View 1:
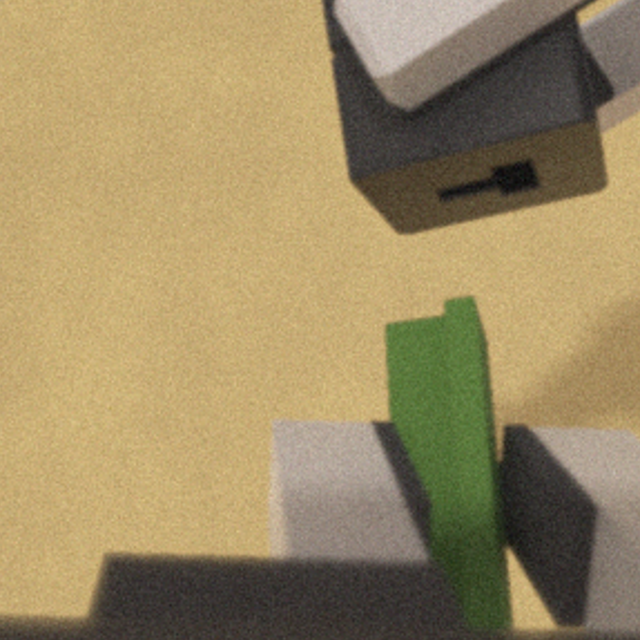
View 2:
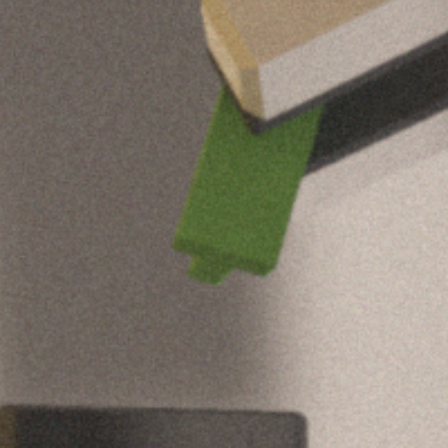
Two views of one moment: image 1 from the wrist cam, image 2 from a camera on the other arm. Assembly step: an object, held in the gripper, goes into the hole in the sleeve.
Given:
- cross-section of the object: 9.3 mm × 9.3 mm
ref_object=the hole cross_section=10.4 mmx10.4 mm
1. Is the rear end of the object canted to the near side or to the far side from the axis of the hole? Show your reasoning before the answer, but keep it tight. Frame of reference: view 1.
If it were straight, the object would be seen about 78° from end-on
It's seen about 62° from end-on
Its rear end leans 78 - 62 = 16° to the near side, so its tip points to the far side
=> near side

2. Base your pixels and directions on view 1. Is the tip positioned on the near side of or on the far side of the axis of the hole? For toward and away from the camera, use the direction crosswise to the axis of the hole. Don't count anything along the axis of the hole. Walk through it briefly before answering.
View 1: tip at [433, 322], hole at [485, 185]
View 2: tip at [213, 270], hole at [122, 423]
Let g be the gap along the axis, d the offset away from view 1's camera, and s the offset to the right in view 1
s ≈ -7.5 mm
In view 1 it looks 12.1 mm out along the axis: 0.95 g + 0.3 d + 0.01 s = 12.1
In view 2 it looks 8.5 mm across the axis (right is positive): -1.0 d + 0.08 s = 8.5
Solving: g = 15.7 mm, d = -9.1 mm
=> near side
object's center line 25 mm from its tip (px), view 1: [451, 569]
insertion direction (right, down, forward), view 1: [-0.13, -0.97, 0.18]
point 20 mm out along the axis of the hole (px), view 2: [122, 203]
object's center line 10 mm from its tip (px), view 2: [242, 175]
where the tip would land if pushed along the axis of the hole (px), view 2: [214, 433]
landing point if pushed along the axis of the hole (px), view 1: [409, 172]
